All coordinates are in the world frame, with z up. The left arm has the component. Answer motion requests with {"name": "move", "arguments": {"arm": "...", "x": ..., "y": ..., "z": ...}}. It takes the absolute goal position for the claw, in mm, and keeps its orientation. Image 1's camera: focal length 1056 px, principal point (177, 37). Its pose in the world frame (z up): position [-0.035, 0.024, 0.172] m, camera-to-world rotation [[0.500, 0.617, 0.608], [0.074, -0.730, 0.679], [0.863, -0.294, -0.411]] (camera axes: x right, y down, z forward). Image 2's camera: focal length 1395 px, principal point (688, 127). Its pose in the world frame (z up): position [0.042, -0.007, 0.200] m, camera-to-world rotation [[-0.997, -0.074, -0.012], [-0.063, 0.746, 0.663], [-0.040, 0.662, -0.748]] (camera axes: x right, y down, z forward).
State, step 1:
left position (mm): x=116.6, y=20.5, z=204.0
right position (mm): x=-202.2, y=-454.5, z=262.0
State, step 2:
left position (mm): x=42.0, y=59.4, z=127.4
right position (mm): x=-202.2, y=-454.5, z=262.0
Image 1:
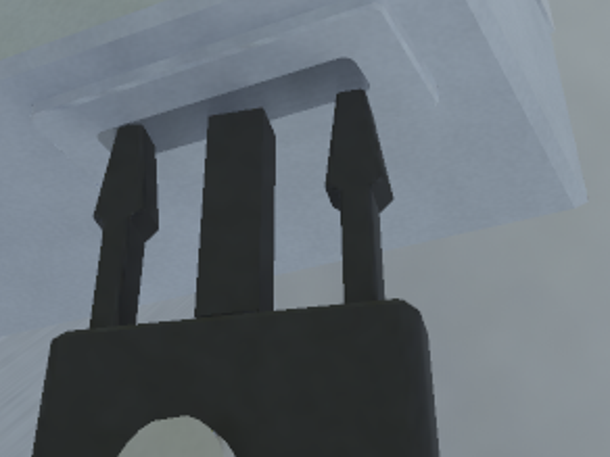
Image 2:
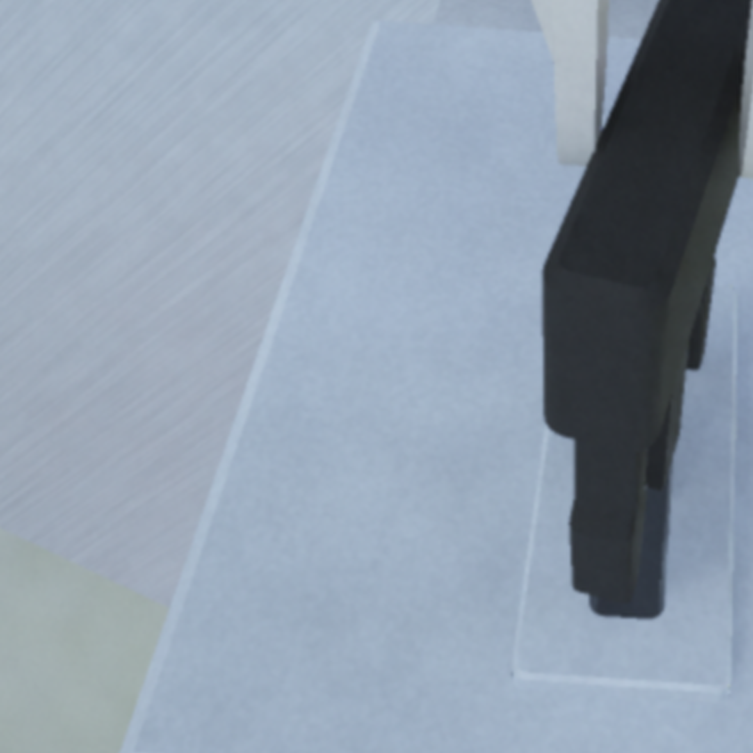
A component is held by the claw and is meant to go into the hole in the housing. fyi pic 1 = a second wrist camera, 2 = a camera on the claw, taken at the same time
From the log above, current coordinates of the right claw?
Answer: x=-202.2, y=-454.5, z=262.0

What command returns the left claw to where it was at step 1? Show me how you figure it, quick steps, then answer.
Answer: Now at x=42.0, y=59.4, z=127.4
Move by x=74.6, y=-38.9, z=76.6
x: 42.0 + 74.6 = 116.6
y: 59.4 - 38.9 = 20.5
z: 127.4 + 76.6 = 204.0
=> {"name": "move", "arguments": {"arm": "left", "x": 116.6, "y": 20.5, "z": 204.0}}
